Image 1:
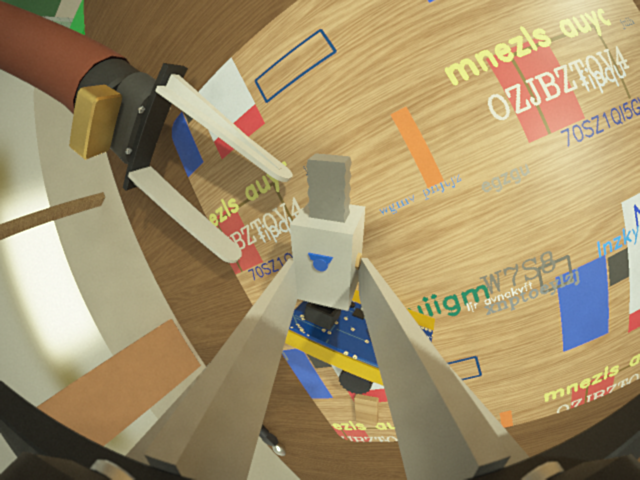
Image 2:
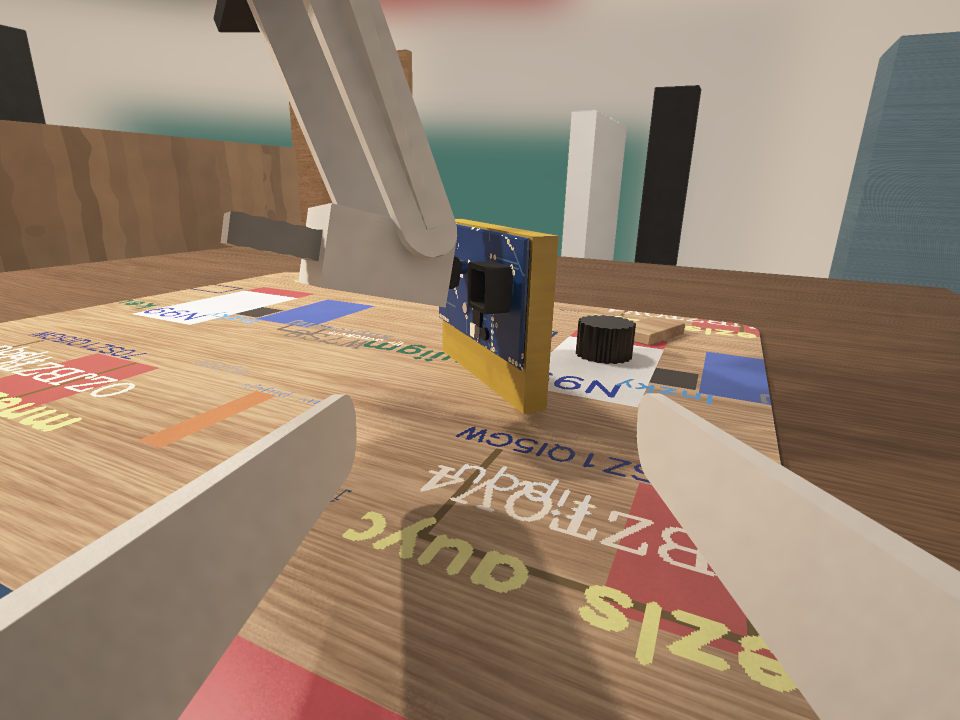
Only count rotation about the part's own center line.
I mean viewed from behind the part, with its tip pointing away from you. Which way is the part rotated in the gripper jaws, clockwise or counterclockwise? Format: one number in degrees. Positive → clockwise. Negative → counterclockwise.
18

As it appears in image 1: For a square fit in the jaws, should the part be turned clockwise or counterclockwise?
counterclockwise

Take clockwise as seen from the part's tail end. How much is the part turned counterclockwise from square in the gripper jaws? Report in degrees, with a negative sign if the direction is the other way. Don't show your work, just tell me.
-18
